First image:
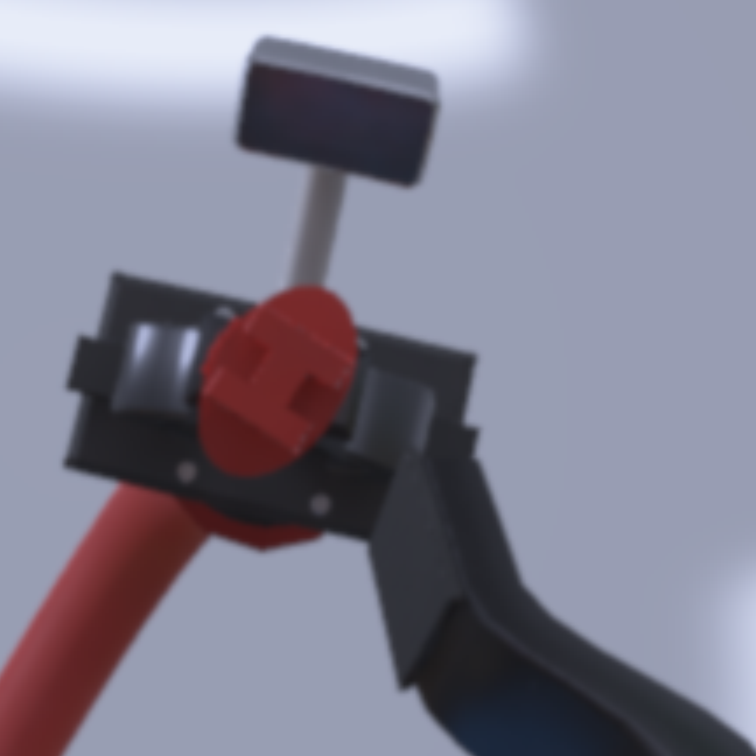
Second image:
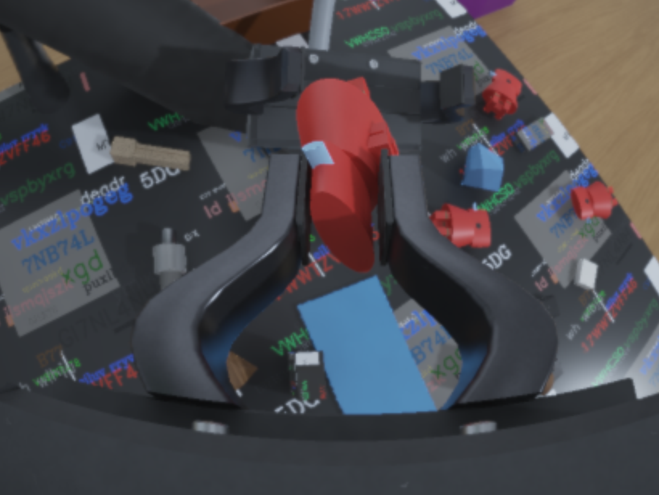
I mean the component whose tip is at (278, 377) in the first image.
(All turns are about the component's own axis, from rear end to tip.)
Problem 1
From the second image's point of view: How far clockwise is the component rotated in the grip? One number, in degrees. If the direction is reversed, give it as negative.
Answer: -20
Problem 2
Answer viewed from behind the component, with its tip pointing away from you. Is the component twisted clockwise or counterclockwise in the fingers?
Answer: counterclockwise
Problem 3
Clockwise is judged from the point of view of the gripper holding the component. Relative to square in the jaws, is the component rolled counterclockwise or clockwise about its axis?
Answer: counterclockwise
